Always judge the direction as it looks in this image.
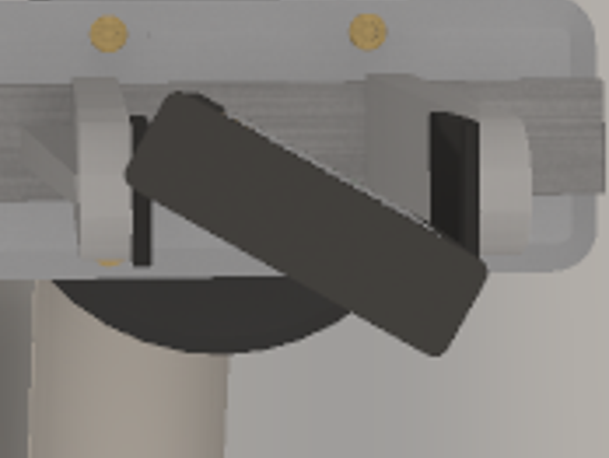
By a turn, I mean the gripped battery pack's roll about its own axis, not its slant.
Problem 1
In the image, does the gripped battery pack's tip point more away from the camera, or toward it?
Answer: Toward
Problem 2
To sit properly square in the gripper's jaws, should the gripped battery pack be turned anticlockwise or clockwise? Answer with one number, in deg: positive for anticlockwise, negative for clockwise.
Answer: +30
